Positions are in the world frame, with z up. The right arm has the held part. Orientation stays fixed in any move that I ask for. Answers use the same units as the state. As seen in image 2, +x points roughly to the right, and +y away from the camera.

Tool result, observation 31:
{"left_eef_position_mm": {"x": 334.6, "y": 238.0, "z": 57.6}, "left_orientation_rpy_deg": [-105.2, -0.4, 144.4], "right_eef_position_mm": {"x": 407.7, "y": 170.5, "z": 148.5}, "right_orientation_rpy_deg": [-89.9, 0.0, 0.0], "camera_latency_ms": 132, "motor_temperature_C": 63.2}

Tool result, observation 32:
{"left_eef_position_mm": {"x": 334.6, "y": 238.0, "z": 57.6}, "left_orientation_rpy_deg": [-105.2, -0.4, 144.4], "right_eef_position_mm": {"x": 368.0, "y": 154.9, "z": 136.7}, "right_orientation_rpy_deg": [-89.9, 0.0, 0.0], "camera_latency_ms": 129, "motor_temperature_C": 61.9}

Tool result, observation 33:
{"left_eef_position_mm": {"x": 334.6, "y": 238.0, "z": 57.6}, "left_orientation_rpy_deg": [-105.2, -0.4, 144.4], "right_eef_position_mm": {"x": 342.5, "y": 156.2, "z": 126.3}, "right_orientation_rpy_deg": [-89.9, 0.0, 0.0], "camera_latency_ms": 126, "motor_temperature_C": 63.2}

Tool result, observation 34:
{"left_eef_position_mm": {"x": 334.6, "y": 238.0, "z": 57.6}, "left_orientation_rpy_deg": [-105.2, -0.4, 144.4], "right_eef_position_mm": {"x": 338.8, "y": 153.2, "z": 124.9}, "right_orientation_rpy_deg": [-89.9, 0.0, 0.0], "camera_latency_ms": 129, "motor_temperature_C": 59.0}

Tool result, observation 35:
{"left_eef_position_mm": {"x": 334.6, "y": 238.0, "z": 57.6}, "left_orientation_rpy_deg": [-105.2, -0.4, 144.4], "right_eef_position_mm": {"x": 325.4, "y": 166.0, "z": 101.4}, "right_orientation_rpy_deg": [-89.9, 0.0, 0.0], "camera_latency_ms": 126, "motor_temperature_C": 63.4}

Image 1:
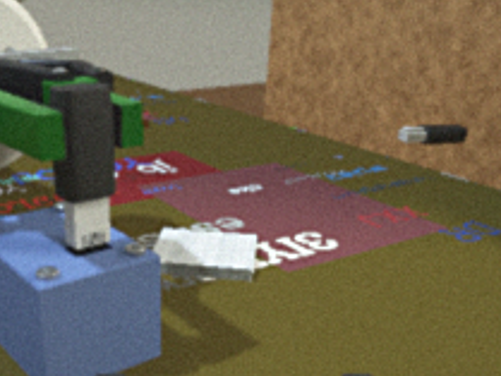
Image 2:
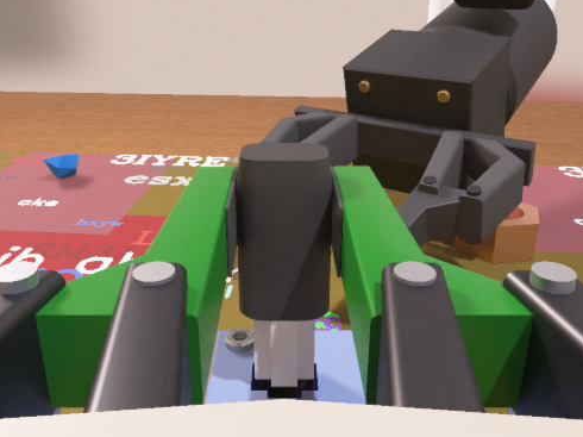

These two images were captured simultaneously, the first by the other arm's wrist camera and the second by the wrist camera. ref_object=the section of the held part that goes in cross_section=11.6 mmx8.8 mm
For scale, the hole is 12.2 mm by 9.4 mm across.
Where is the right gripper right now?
{"x": 325.4, "y": 166.0, "z": 101.4}
